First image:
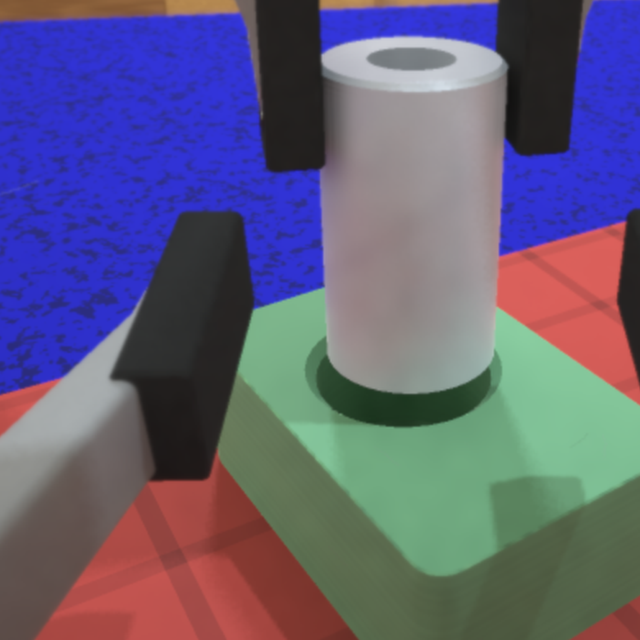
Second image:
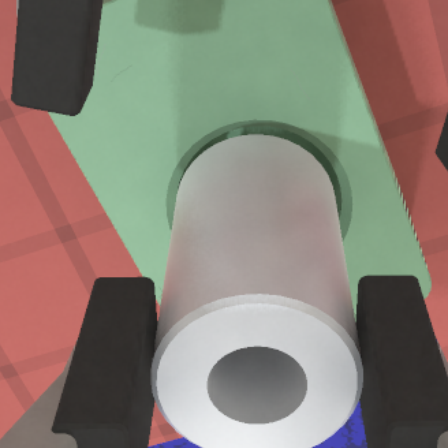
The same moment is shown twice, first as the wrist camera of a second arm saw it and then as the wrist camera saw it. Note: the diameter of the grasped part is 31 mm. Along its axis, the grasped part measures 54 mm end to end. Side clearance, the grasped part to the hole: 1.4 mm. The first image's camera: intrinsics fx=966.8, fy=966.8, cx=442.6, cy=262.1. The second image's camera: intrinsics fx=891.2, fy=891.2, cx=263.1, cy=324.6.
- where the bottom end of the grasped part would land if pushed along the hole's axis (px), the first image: [410, 374]
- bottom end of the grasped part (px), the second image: [256, 209]
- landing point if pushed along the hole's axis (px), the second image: [255, 195]
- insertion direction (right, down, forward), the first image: [-0.03, 0.88, 0.48]

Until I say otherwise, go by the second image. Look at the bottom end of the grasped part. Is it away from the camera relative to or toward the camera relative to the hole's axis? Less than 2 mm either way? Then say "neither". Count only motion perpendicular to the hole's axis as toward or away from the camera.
toward

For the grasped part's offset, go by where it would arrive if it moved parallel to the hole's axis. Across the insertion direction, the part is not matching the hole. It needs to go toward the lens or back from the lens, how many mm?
Back from the lens, 3.1 mm.
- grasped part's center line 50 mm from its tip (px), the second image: [257, 368]
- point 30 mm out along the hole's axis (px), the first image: [404, 225]
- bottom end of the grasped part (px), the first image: [411, 346]
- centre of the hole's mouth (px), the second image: [259, 209]

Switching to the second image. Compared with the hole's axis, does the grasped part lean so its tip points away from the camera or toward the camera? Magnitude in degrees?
toward, 2.2 degrees
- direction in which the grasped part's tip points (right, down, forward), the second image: [-0.01, -0.58, 0.81]
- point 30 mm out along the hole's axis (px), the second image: [260, 285]
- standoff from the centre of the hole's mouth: 6.3 mm
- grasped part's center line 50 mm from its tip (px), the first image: [411, 83]
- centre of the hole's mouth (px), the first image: [403, 365]

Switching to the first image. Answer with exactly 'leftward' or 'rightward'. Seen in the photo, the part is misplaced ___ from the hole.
rightward

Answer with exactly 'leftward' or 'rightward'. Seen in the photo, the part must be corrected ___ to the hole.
leftward

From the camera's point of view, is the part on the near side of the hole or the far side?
The near side.

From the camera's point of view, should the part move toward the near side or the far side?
Toward the far side.
